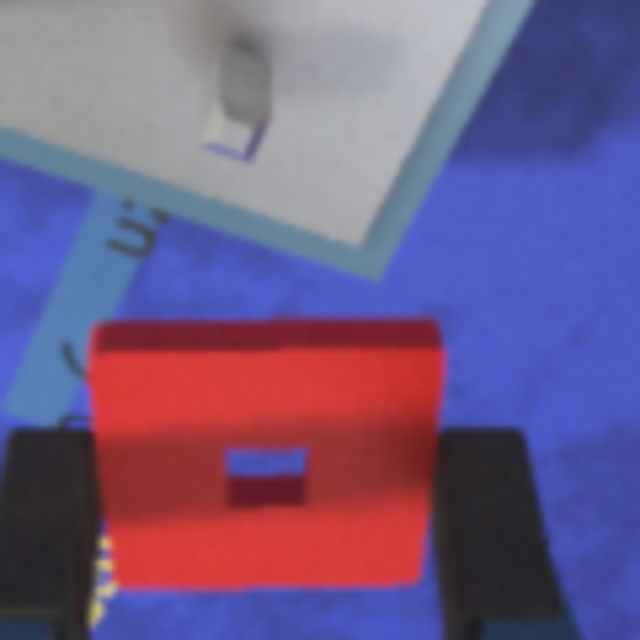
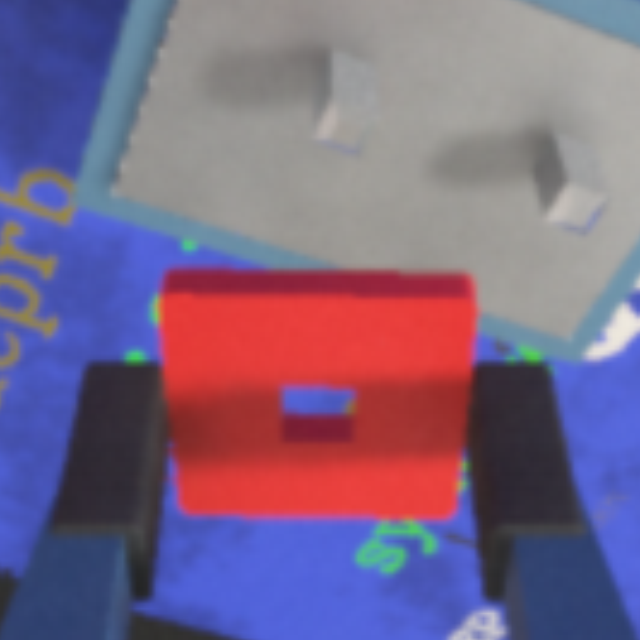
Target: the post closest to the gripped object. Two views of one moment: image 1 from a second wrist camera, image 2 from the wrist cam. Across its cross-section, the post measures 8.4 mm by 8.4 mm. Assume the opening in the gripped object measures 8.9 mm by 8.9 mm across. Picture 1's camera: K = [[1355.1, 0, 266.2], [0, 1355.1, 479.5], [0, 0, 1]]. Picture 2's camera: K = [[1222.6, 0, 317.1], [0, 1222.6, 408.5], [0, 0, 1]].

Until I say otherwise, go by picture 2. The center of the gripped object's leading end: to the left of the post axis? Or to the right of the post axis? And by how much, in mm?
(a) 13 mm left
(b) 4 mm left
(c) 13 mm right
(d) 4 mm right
b
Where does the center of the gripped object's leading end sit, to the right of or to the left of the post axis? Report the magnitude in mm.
Left, 4 mm
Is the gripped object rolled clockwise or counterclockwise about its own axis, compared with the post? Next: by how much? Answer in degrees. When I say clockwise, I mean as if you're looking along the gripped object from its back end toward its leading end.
Counterclockwise, 22°
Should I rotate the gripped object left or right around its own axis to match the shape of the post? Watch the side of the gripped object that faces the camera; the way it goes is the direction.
Right
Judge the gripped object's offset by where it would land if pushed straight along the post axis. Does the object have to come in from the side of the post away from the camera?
No
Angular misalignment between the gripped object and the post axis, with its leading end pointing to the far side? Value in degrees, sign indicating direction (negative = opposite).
1
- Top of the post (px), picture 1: [234, 137]
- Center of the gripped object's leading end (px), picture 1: [265, 445]
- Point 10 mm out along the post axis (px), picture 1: [233, 173]
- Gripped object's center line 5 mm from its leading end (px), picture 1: [266, 476]
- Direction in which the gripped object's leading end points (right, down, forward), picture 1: [-0.02, -0.71, 0.71]
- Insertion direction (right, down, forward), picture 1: [0.00, -0.69, 0.72]
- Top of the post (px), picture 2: [345, 133]
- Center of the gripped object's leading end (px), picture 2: [318, 386]
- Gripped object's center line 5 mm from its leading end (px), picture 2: [317, 413]
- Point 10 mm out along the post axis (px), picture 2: [347, 167]
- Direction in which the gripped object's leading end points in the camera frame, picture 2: [0.02, -0.67, 0.74]
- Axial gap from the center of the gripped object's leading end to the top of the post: 63 mm
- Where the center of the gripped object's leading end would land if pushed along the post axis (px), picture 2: [318, 121]
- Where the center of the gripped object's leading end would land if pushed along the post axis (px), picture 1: [265, 151]
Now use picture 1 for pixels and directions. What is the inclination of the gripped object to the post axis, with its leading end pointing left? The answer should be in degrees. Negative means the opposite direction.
1
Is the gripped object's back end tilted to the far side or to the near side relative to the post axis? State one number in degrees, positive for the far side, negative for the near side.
1
